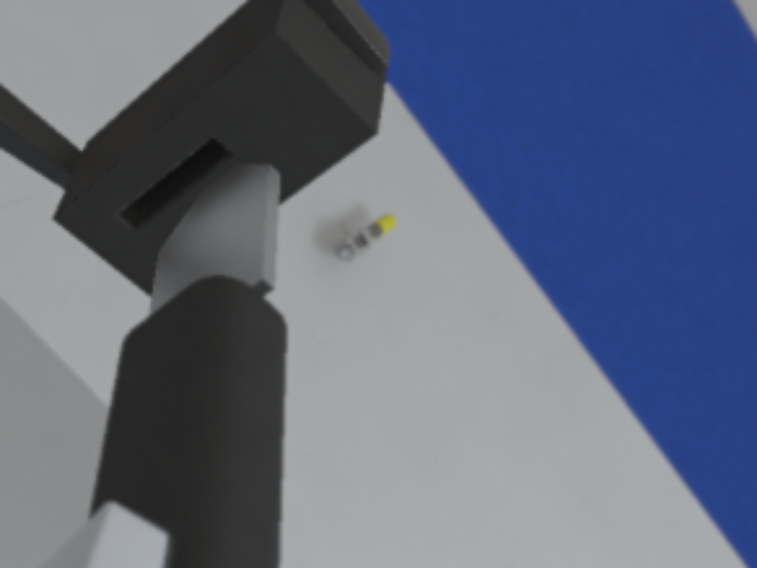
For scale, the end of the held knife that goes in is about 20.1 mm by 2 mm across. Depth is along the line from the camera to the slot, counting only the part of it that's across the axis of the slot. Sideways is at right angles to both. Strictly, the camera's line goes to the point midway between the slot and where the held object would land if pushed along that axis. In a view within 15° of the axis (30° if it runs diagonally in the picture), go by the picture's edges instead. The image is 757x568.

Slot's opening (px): (171,186)
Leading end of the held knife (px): (222,180)
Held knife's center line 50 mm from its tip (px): (193,440)
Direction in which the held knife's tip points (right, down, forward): [-0.02, -0.69, 0.73]
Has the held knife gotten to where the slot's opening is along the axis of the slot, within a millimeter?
No
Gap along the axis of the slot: 9.1 mm
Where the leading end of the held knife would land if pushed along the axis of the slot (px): (233,142)
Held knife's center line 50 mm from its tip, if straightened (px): (139,457)
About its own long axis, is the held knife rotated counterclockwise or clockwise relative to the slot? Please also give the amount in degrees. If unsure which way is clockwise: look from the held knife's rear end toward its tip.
Clockwise, 2°
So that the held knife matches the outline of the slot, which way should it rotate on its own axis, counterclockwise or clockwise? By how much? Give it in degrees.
Counterclockwise, 2°
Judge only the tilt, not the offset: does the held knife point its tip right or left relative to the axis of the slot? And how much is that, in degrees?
Left, 5°
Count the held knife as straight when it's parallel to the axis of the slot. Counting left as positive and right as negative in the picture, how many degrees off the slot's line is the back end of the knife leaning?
-5°
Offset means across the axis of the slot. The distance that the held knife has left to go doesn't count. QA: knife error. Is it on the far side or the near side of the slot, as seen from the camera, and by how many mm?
Near side, 11.0 mm
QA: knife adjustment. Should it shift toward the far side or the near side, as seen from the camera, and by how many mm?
Far side, 11.0 mm
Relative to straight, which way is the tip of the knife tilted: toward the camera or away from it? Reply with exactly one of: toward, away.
away
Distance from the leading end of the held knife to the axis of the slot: 12.7 mm
